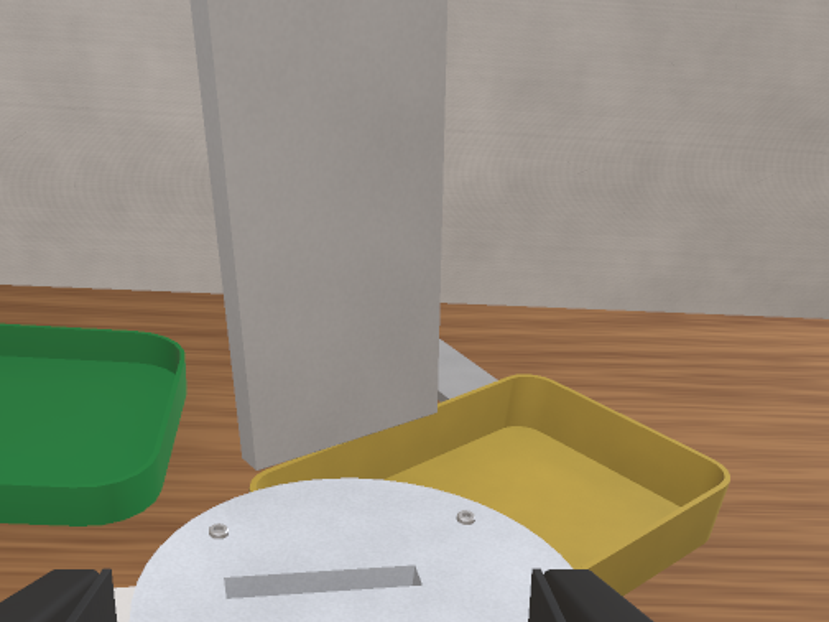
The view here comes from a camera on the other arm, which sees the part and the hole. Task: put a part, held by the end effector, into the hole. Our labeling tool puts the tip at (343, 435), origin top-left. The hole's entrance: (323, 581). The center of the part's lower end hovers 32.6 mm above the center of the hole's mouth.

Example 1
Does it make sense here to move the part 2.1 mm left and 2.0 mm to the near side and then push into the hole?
No. Swing the part's rear end 5 deg right, pivoting on its tip. Turn it 22 deg clockwise, as seen from its rear end. Then make that move, and guide it straight in.

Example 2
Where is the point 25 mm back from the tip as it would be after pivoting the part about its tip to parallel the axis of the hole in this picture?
(351, 302)

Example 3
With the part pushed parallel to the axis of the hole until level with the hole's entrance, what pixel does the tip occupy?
(334, 576)
